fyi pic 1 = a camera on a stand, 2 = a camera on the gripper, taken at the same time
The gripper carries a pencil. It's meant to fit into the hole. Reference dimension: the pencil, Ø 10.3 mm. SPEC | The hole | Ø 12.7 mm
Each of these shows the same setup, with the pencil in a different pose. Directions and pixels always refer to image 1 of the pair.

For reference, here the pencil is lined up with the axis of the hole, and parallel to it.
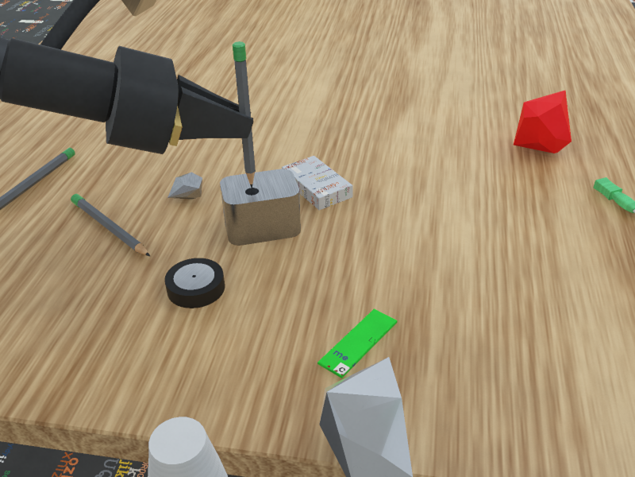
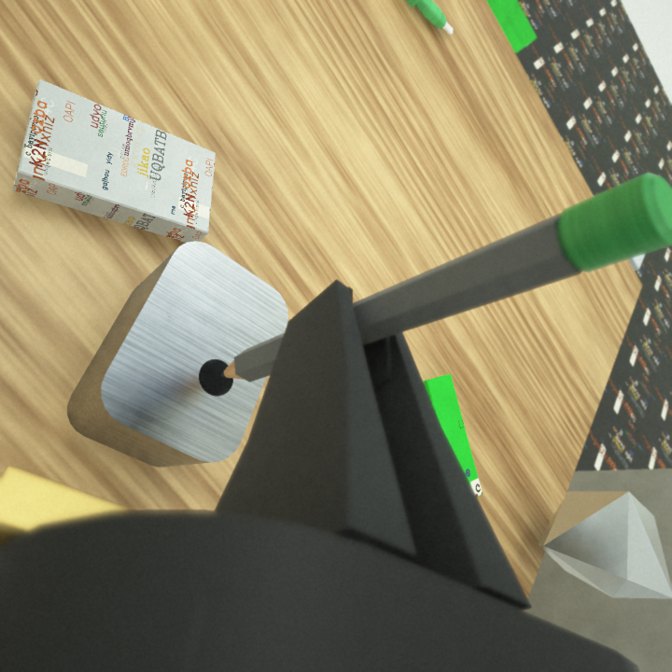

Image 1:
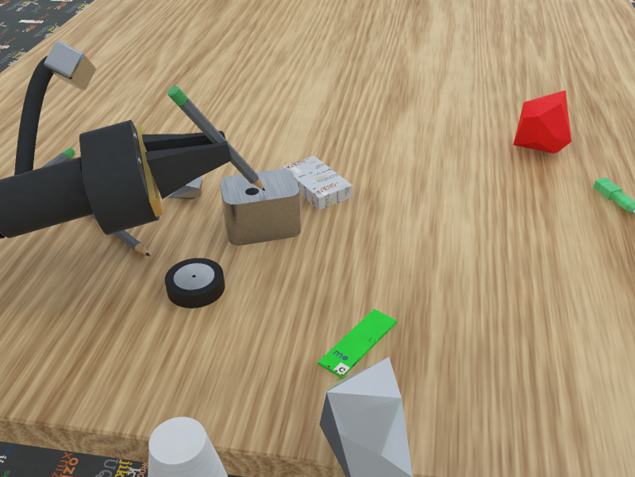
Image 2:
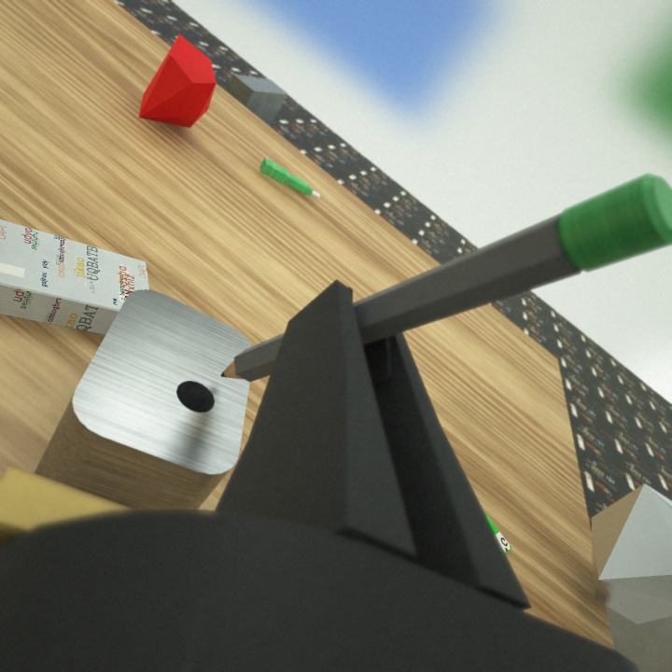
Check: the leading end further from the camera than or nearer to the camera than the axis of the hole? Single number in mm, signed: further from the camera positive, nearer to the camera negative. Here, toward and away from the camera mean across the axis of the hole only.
-5
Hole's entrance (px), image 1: (252, 191)

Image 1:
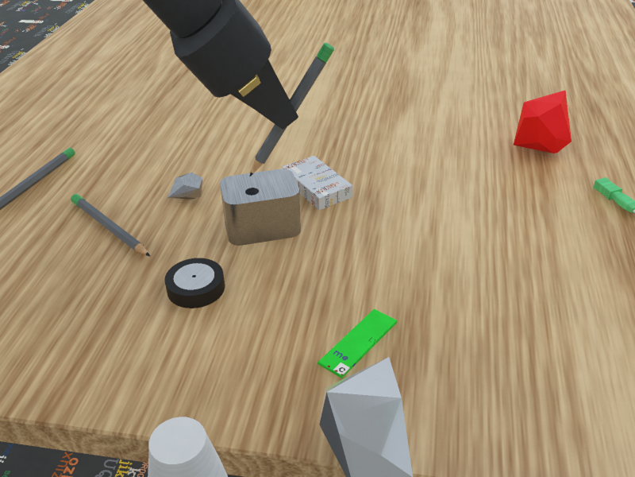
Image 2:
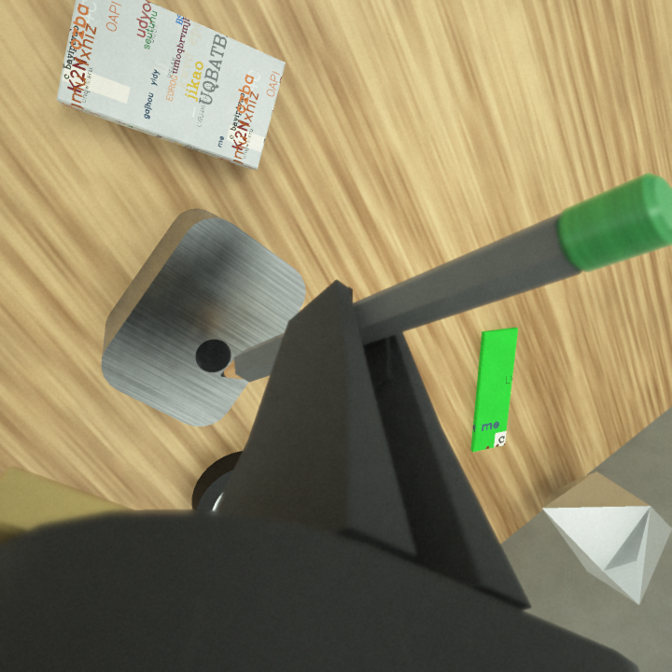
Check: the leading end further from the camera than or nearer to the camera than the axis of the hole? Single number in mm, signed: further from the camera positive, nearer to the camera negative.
-1
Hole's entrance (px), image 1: (252, 191)

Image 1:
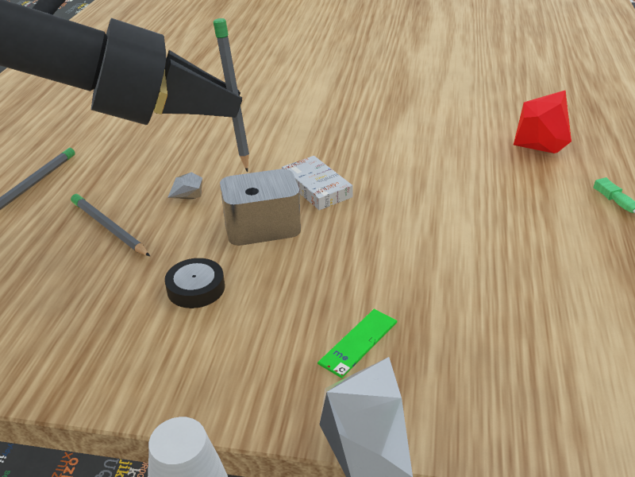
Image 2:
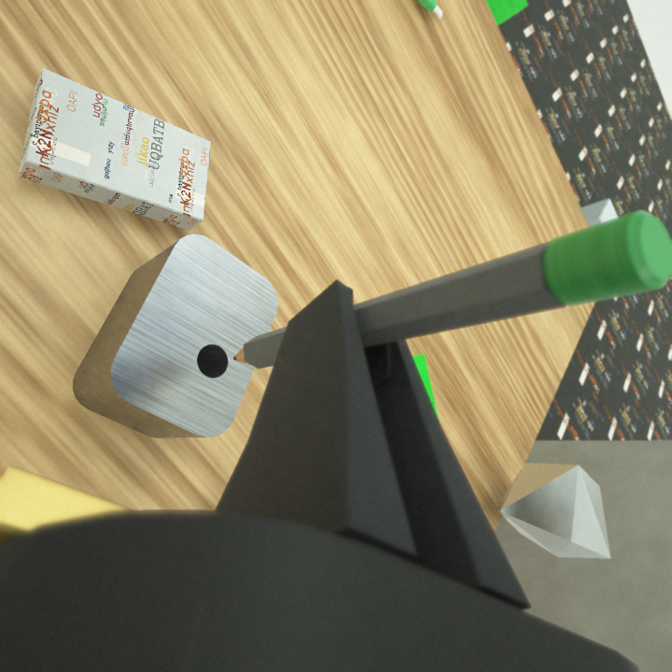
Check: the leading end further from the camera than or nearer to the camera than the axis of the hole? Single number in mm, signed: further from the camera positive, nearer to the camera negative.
1
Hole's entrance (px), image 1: (252, 191)

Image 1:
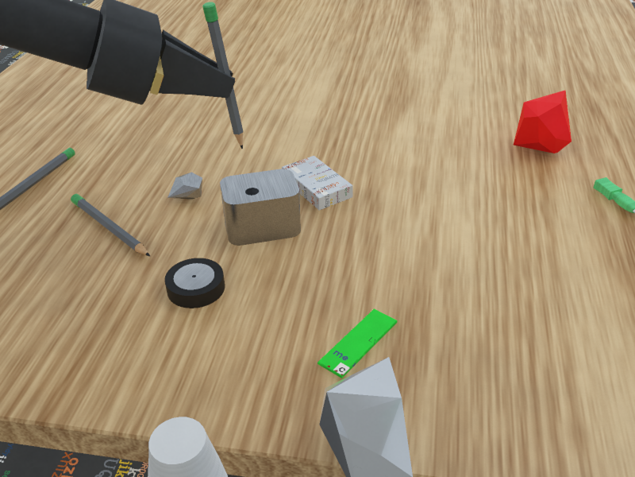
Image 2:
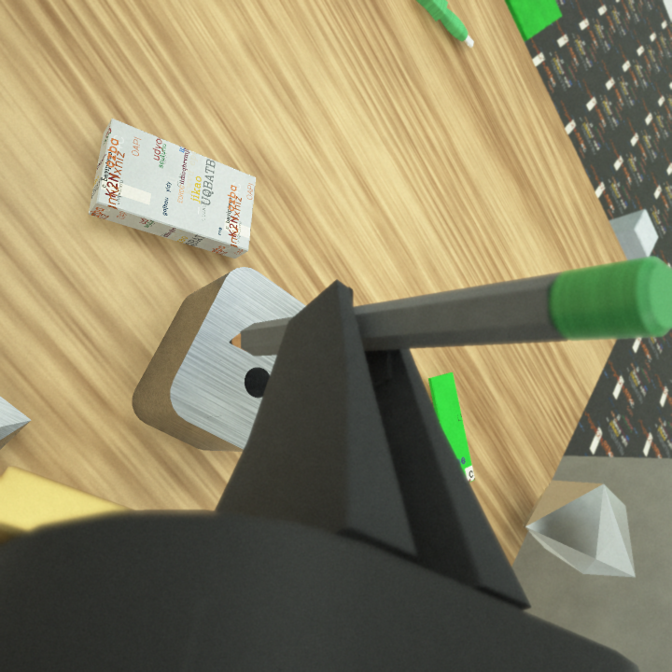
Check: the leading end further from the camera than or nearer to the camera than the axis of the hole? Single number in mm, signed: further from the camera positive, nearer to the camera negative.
28
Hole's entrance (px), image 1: (252, 191)

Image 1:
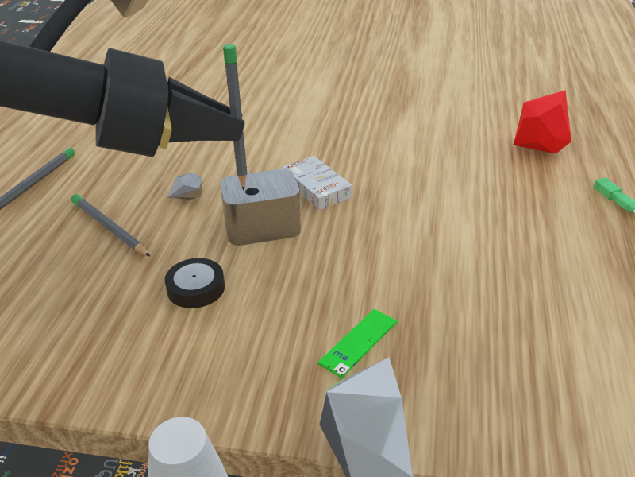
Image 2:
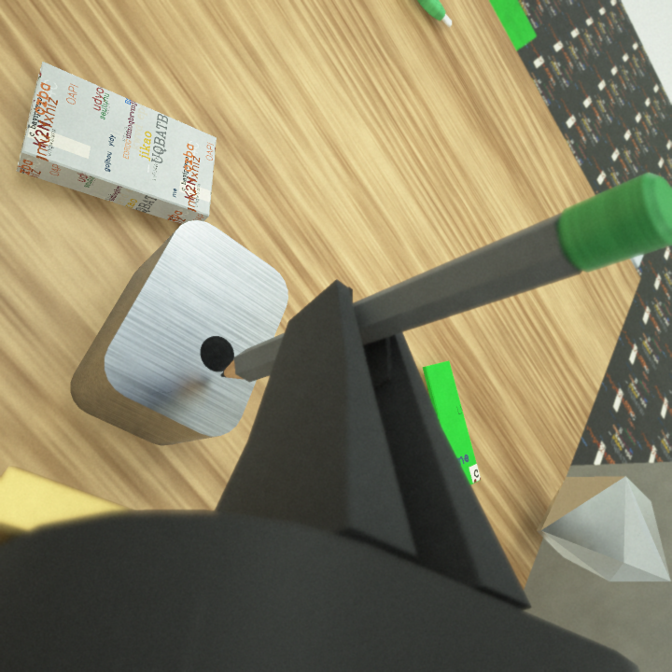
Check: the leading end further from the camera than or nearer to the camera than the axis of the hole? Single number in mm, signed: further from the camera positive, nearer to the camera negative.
-4
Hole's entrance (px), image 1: (252, 191)
